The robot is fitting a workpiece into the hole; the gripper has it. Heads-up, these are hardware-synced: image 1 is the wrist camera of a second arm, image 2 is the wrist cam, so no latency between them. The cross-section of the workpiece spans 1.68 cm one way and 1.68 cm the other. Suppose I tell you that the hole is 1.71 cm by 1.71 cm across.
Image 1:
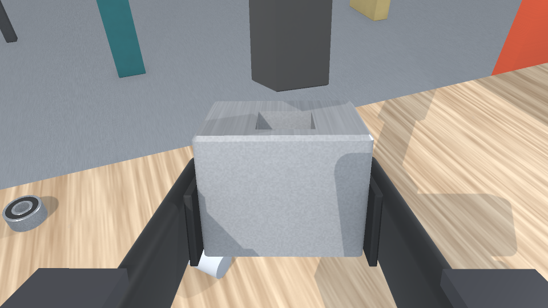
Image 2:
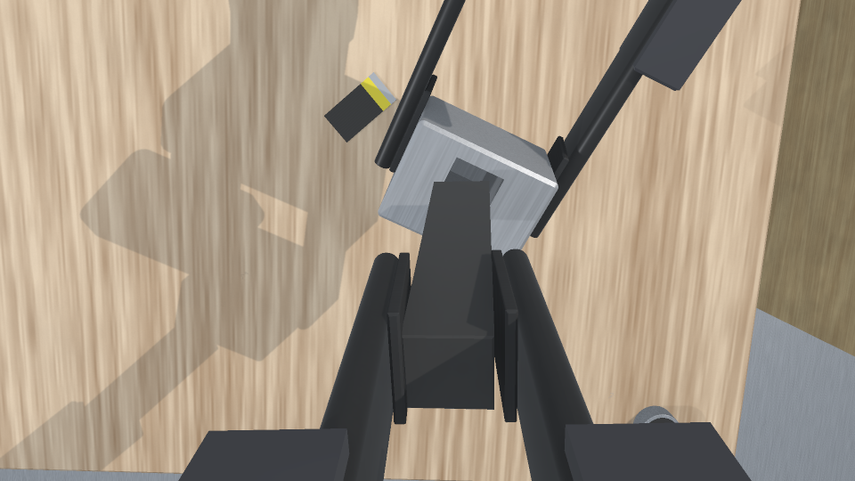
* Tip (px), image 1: (288, 83)
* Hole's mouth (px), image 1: (285, 119)
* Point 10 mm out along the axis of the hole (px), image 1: (285, 87)
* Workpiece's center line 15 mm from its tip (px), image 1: (289, 30)
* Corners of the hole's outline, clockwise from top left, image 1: (258, 111), (311, 110), (315, 129), (255, 129)
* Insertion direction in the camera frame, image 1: [0.01, 0.91, 0.40]
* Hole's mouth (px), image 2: (468, 190)
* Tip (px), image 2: (462, 206)
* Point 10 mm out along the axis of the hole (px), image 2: (468, 201)
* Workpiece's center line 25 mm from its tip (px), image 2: (459, 241)
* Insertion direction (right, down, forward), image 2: [0.08, -0.42, 0.90]
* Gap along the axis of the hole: 10.7 mm
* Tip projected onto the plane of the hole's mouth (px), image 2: (462, 194)
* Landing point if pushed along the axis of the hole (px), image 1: (288, 117)
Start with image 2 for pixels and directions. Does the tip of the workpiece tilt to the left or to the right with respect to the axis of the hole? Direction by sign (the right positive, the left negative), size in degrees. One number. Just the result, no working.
0
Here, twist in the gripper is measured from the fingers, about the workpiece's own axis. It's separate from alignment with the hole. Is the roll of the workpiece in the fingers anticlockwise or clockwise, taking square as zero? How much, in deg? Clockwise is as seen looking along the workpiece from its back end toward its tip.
0 degrees
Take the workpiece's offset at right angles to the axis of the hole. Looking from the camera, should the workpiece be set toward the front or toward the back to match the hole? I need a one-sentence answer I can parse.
It should be set toward the front.
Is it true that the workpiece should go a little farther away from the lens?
No
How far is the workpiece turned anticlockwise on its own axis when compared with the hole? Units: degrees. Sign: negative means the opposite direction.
27
